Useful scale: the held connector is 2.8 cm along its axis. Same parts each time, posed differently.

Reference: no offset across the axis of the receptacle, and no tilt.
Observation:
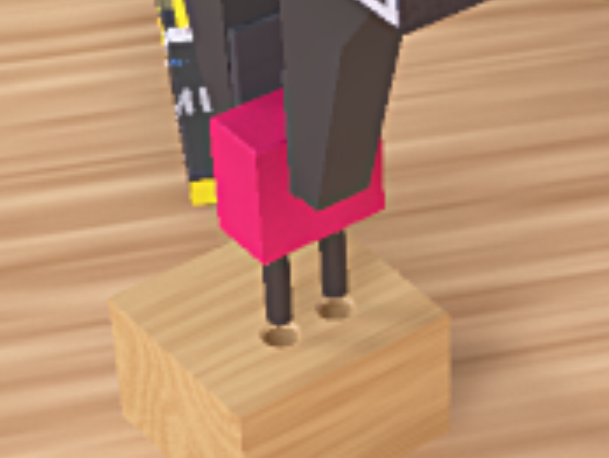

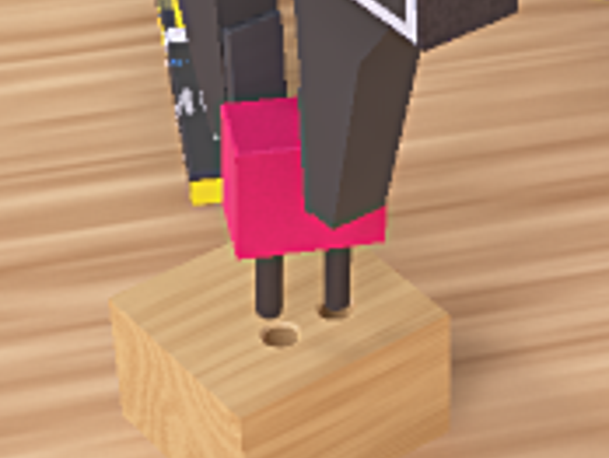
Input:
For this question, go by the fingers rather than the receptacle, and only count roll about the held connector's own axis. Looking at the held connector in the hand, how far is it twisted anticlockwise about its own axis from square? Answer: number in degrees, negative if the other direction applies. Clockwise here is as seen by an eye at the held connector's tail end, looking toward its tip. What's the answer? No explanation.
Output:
-24
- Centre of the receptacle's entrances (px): (308, 320)
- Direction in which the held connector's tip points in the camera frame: [-0.11, 0.72, 0.69]

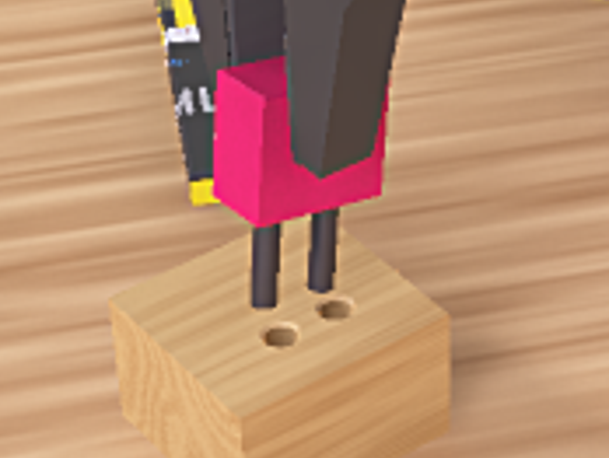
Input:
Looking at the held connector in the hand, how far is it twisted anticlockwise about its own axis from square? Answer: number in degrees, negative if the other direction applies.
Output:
-1
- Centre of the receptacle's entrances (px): (308, 320)
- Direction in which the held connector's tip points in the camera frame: [-0.12, 0.88, 0.47]

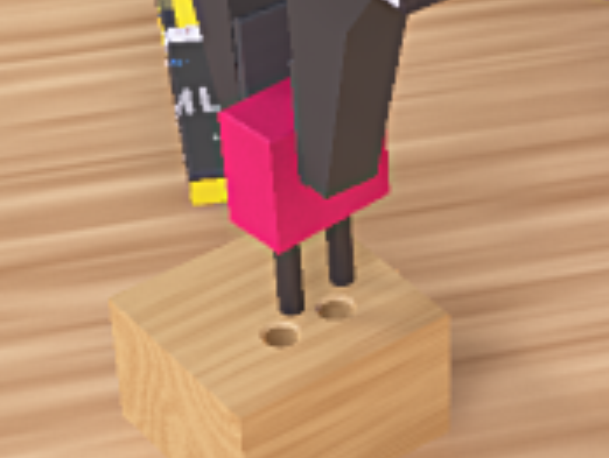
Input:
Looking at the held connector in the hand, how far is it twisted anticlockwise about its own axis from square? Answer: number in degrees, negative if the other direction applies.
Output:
5
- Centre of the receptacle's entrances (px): (308, 320)
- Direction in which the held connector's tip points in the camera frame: [-0.02, 0.79, 0.62]

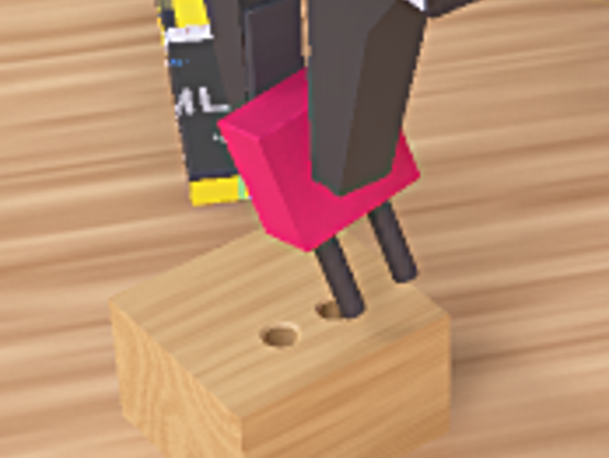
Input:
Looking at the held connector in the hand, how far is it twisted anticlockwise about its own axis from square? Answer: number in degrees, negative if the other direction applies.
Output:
1
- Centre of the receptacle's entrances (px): (308, 320)
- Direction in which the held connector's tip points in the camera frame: [0.27, 0.80, 0.54]

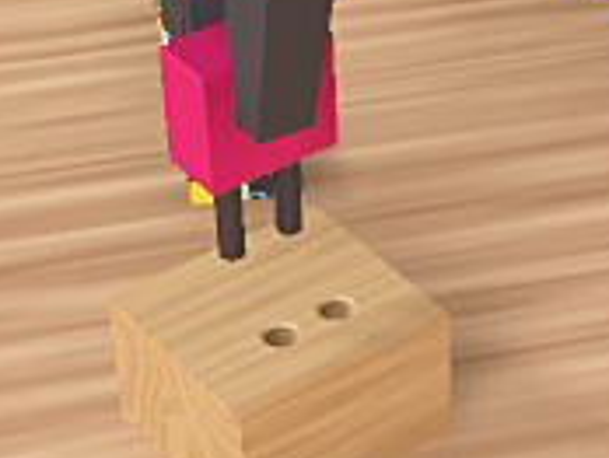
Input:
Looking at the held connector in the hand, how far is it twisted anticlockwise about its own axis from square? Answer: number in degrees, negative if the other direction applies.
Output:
7
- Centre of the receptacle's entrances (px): (308, 320)
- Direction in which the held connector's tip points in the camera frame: [-0.04, 0.77, 0.63]

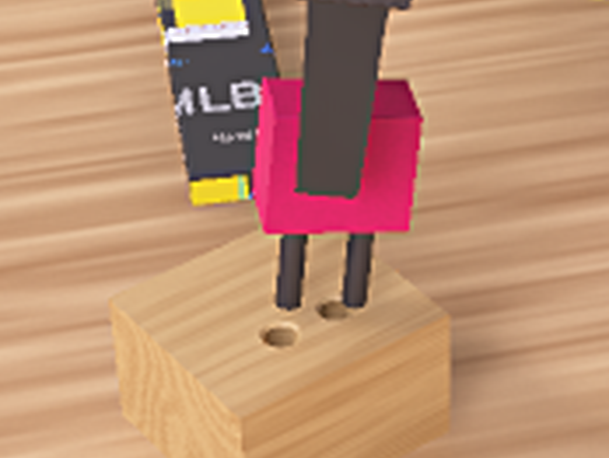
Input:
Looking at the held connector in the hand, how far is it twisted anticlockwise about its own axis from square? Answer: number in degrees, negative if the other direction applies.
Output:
11
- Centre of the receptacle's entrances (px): (308, 320)
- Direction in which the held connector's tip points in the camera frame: [-0.16, 0.82, 0.54]

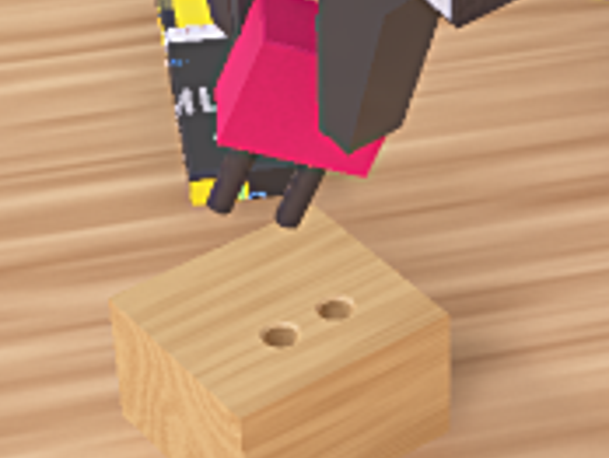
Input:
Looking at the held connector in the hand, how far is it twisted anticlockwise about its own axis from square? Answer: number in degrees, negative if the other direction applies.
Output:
-32
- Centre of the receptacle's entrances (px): (308, 320)
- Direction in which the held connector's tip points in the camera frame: [-0.42, 0.65, 0.63]
